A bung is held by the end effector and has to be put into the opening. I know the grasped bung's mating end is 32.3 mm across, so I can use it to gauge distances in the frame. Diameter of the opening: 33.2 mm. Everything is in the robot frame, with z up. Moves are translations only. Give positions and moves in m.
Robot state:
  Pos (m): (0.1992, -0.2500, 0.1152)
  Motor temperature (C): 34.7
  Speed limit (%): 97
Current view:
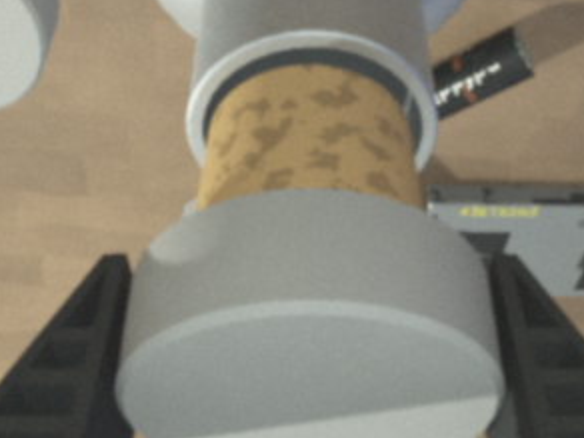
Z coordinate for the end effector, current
0.1152 m
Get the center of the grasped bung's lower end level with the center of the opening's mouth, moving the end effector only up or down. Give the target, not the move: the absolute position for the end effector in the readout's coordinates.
(0.1992, -0.2500, 0.1136)
